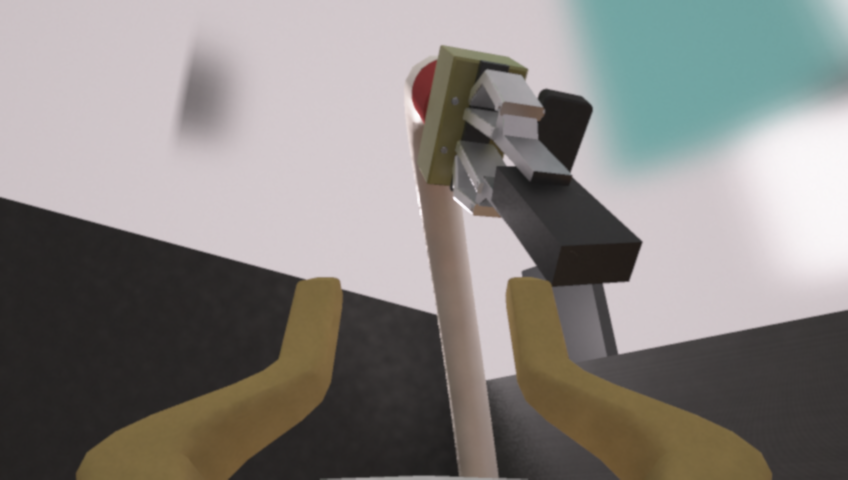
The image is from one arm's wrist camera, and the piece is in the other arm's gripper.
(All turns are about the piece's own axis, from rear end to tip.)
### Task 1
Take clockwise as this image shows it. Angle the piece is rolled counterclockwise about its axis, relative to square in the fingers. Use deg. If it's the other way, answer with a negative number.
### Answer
+7
